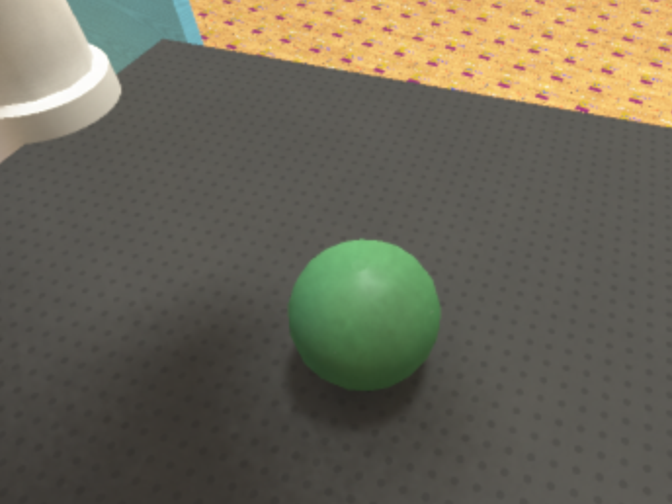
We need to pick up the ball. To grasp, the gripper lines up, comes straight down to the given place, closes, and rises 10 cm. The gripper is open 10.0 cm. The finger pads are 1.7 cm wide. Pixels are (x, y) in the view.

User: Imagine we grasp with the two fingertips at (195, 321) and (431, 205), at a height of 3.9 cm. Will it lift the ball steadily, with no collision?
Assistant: No
